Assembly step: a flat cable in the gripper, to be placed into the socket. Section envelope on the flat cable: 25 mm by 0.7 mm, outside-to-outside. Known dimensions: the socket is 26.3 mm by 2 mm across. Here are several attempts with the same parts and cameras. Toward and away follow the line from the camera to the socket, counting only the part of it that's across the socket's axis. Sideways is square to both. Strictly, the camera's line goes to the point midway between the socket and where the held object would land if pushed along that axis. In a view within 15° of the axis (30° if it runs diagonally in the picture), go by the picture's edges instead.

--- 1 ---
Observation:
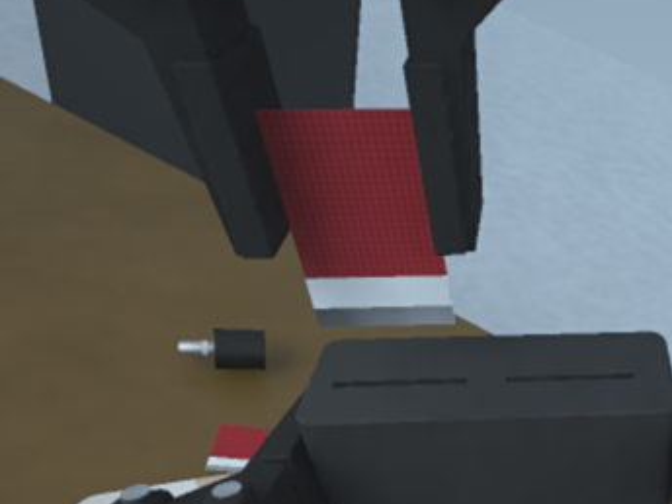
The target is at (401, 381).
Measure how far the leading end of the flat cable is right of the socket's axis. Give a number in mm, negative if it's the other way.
0.0
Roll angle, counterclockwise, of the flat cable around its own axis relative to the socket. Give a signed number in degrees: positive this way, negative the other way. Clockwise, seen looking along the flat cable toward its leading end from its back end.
0
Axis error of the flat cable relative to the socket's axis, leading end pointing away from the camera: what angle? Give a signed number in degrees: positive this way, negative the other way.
0
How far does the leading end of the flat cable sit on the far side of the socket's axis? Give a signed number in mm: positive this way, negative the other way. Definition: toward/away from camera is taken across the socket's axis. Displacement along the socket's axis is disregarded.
0.0
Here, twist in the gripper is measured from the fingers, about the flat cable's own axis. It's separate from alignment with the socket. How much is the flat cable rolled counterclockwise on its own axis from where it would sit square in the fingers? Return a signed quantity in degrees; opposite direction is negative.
0
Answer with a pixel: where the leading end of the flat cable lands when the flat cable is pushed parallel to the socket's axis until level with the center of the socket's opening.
(401, 381)

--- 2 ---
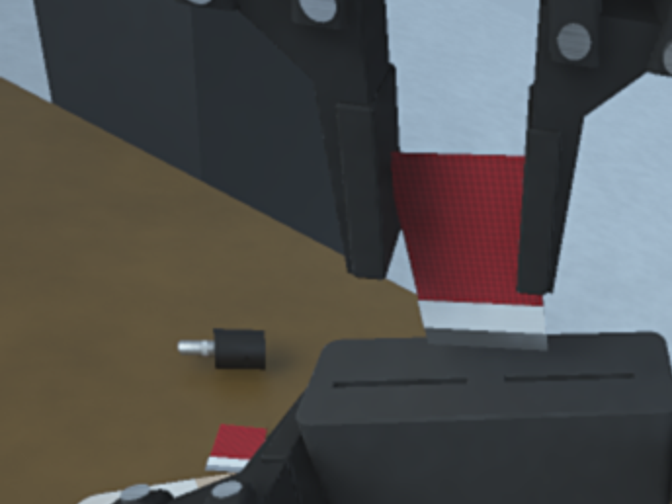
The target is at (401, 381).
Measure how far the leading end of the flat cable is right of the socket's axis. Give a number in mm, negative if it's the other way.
18.2
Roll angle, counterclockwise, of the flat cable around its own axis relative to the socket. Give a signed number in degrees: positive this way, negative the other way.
-12
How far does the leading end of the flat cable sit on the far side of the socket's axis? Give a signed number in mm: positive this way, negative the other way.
0.8
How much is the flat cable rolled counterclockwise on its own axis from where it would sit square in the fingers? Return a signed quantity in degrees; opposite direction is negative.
-12
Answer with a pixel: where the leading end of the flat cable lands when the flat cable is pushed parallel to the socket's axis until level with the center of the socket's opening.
(490, 366)

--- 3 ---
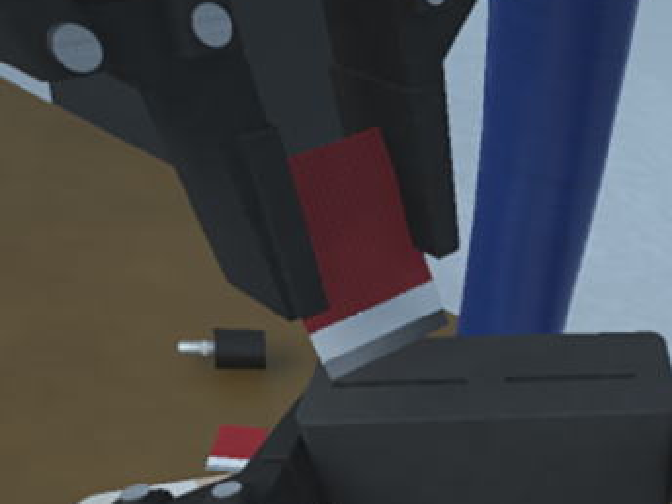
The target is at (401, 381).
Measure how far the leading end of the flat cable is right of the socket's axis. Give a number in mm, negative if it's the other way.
-0.4
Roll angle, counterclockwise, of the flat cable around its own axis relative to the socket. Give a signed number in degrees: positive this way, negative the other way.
31
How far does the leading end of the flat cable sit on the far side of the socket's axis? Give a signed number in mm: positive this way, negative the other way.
0.5
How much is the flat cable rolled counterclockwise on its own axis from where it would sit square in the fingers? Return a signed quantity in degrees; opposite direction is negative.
-15
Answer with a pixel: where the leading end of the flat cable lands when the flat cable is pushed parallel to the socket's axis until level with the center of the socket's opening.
(398, 380)

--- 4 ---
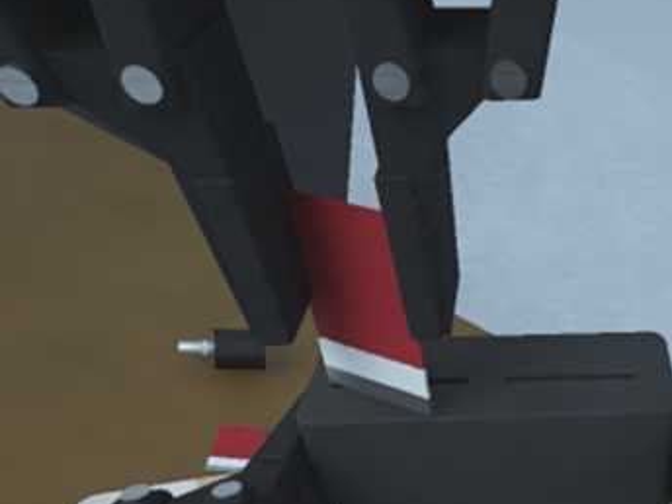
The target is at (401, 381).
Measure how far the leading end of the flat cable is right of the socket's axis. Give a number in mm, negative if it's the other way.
-4.6
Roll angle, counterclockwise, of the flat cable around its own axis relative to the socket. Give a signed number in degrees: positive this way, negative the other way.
-31
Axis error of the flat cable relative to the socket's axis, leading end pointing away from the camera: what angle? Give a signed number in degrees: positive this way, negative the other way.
-3
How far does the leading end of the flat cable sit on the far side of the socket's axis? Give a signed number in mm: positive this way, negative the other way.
-4.6
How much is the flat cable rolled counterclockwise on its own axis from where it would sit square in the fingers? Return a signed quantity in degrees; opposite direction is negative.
-31
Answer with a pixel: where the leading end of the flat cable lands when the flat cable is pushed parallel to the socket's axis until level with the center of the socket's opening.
(380, 399)

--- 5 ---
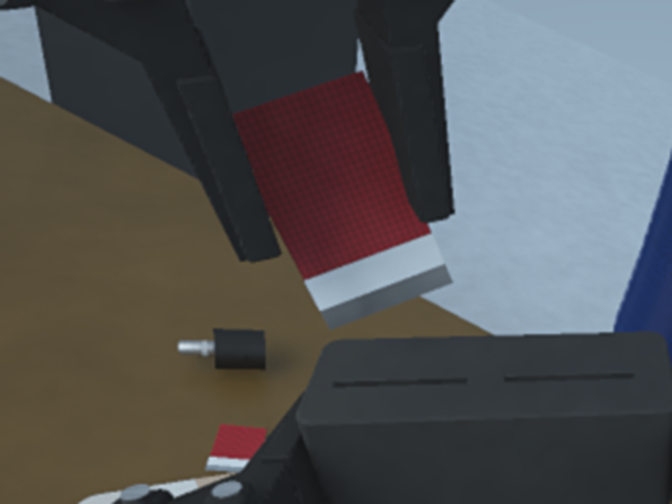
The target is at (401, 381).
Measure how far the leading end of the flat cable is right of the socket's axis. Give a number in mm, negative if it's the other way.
1.6
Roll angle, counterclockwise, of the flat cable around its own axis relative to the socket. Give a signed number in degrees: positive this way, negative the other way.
16
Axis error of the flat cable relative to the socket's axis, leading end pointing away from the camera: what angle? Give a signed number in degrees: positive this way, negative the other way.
-16
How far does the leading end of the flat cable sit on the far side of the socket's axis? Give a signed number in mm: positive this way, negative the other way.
5.1
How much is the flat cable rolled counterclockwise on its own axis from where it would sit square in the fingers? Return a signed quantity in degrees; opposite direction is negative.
-9
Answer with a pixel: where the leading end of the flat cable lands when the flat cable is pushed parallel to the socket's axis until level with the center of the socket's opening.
(405, 366)

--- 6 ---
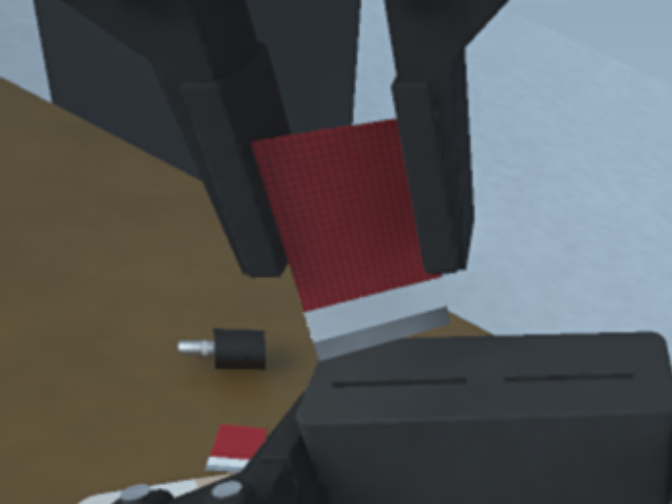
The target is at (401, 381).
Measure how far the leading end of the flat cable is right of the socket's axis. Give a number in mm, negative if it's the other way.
-0.9
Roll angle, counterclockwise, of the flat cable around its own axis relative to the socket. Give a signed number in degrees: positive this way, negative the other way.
27
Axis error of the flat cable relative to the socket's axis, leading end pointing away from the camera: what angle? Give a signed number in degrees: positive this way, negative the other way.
0
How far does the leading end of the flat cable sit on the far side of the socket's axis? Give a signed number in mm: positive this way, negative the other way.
-2.7
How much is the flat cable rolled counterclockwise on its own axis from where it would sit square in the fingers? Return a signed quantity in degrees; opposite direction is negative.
27
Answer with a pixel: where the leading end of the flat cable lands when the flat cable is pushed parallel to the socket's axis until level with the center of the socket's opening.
(398, 390)

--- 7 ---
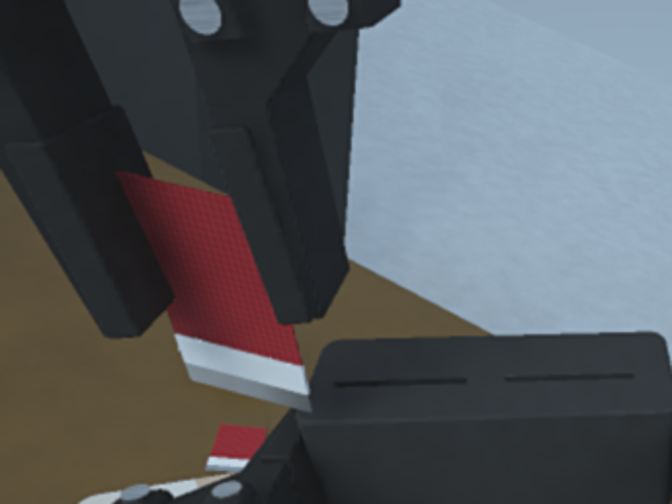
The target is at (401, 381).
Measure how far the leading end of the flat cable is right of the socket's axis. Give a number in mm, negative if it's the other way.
-26.4
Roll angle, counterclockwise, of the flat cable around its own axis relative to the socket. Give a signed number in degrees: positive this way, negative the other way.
-21
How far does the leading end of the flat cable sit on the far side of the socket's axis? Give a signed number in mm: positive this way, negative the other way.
-1.5
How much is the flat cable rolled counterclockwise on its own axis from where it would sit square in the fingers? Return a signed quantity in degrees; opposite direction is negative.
-21
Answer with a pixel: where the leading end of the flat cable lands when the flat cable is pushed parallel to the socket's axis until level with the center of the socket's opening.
(262, 420)

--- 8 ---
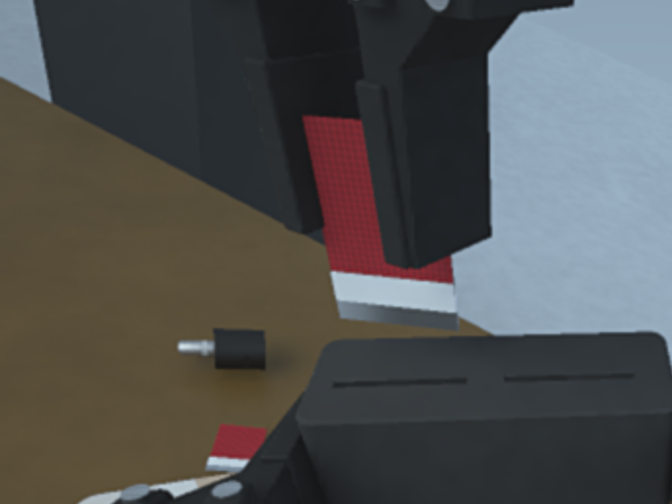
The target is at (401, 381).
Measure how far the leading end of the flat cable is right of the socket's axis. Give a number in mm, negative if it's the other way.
2.2
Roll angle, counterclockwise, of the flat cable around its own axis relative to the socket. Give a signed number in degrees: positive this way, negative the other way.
-13
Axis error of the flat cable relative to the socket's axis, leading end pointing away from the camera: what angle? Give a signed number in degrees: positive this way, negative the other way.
-4
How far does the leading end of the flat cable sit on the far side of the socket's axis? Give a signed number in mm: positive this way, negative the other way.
8.8
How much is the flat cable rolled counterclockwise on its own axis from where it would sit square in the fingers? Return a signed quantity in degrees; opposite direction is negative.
23
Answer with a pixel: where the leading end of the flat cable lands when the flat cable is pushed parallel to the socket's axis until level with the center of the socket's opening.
(406, 355)
